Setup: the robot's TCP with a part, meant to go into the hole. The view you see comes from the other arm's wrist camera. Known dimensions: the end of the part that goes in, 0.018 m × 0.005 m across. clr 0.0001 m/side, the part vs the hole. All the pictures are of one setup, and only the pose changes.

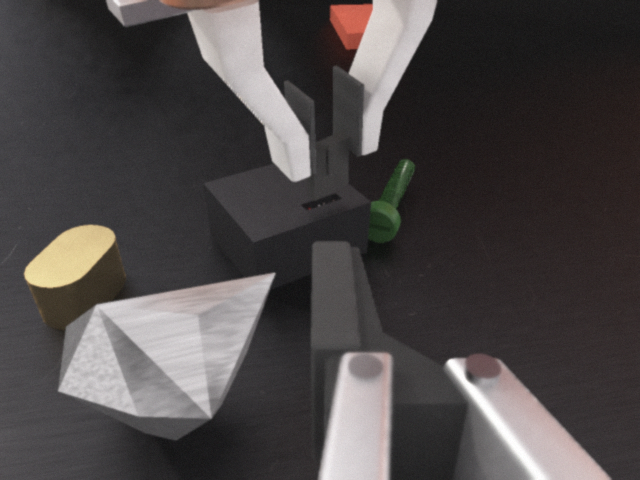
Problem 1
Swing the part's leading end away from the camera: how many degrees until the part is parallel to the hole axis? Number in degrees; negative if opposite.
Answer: -6
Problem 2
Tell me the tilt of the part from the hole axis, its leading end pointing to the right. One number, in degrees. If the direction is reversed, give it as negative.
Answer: +2
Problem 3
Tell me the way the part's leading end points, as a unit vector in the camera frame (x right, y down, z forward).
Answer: [0.03, 0.72, 0.69]

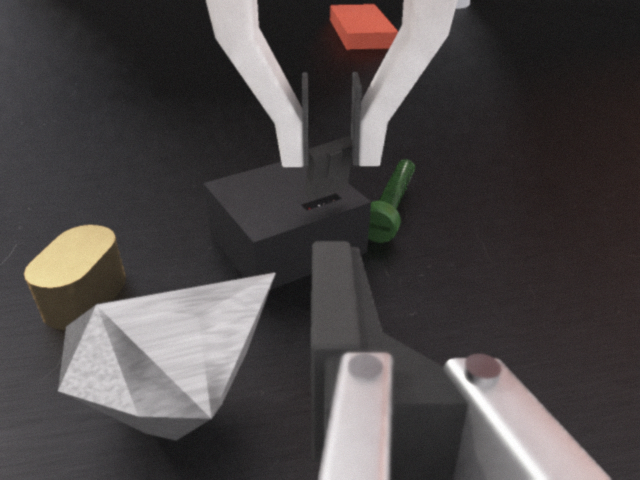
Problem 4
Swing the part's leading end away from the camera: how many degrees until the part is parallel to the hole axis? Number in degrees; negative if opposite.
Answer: -12
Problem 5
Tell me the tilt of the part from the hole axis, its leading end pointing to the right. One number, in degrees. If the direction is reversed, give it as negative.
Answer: -4
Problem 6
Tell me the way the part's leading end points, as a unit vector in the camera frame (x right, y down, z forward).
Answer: [-0.08, 0.64, 0.76]

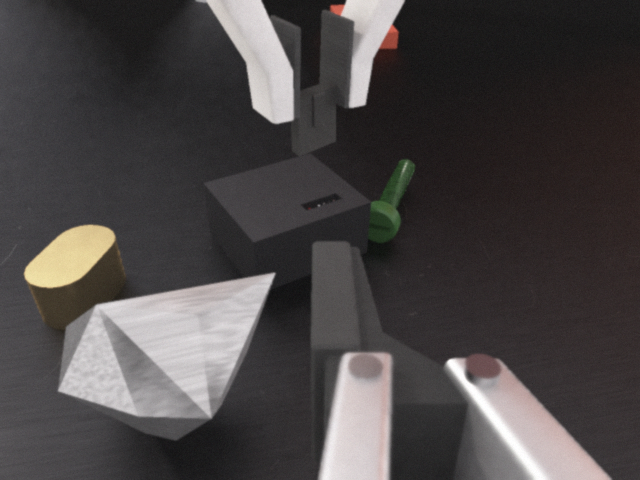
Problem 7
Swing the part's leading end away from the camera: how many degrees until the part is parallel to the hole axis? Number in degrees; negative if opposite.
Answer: -3
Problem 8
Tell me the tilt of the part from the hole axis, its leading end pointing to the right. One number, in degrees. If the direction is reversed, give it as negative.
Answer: +1
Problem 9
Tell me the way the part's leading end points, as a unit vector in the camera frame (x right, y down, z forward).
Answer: [0.01, 0.76, 0.65]

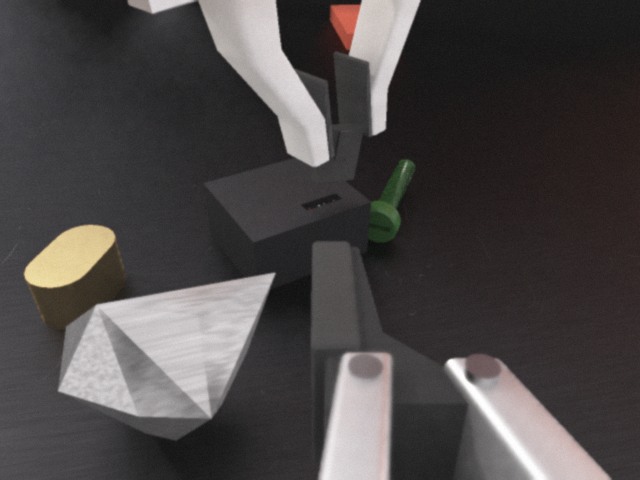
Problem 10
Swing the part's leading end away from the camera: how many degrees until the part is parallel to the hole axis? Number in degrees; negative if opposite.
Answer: +3
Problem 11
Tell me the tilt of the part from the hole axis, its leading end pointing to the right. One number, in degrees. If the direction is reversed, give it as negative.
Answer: -7
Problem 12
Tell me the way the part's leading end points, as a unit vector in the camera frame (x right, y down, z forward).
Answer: [-0.14, 0.81, 0.57]

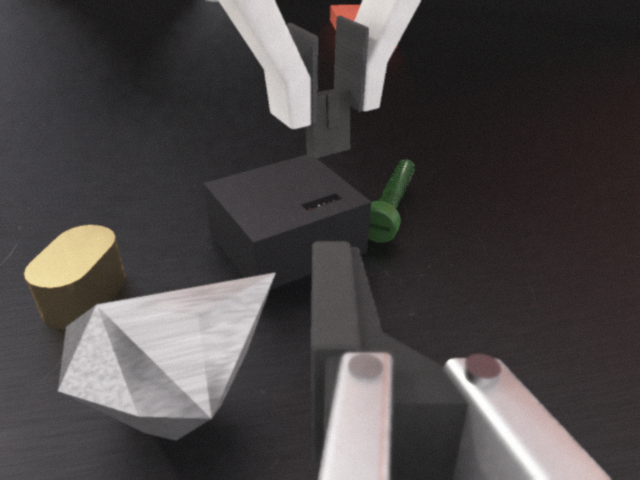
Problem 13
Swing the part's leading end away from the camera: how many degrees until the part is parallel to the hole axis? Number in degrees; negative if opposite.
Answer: +10
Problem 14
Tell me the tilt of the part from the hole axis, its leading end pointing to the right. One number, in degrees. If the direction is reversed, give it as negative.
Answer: +3
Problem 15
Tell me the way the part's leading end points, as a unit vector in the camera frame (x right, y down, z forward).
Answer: [0.04, 0.89, 0.45]

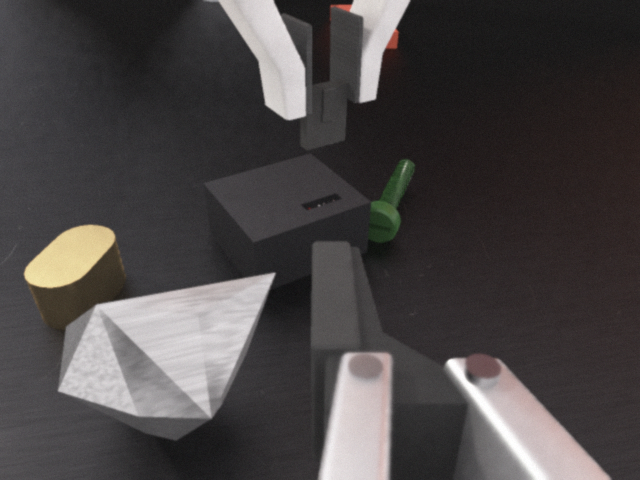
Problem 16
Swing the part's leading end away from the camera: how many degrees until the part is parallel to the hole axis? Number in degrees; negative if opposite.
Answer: 0
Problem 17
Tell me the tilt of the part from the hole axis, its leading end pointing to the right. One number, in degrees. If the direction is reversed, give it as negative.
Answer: 0
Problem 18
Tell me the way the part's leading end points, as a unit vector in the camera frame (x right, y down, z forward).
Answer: [-0.01, 0.79, 0.61]

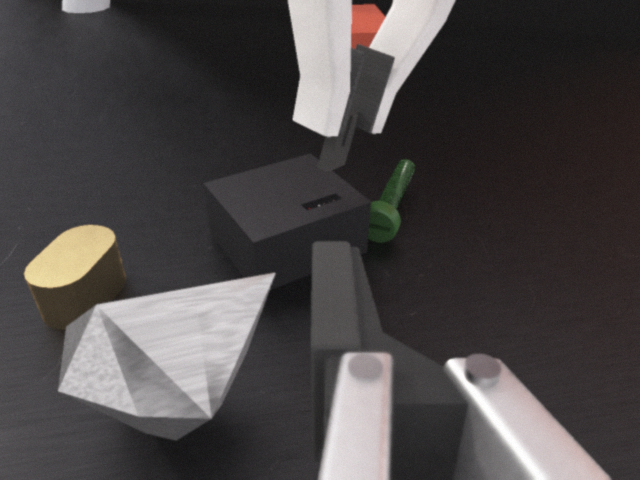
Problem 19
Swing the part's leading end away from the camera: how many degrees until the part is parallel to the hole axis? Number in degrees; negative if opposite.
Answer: +11
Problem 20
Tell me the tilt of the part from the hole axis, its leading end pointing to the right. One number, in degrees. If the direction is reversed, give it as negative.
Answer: -14
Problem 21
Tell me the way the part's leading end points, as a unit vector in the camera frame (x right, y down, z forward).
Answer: [-0.26, 0.87, 0.43]
